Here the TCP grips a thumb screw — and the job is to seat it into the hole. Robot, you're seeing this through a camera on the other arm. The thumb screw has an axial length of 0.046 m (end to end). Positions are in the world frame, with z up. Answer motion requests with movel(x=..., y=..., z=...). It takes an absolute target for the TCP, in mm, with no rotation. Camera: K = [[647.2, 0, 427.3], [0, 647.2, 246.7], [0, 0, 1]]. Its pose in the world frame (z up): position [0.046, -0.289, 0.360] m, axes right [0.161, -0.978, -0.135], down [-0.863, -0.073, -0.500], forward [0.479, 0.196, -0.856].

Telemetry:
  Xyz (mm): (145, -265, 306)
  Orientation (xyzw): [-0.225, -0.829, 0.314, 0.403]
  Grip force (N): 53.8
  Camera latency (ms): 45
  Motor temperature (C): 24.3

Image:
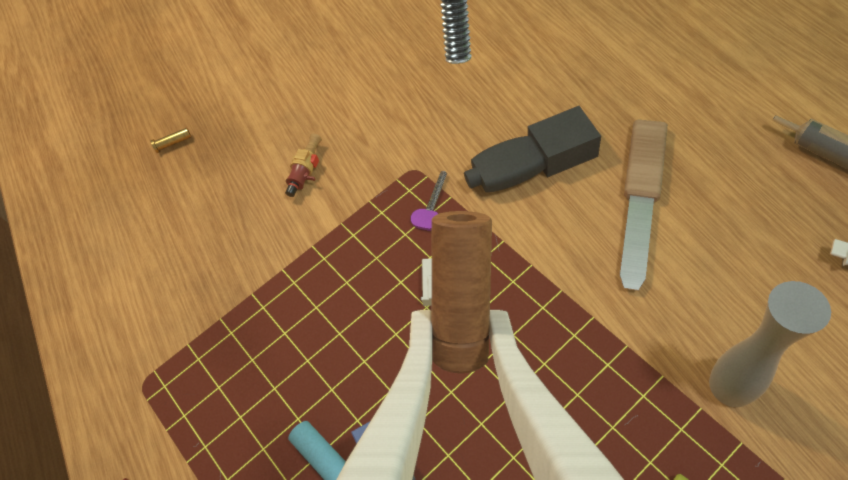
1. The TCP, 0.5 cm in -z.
movel(x=145, y=-265, z=301)
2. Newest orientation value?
[-0.225, -0.829, 0.314, 0.403]
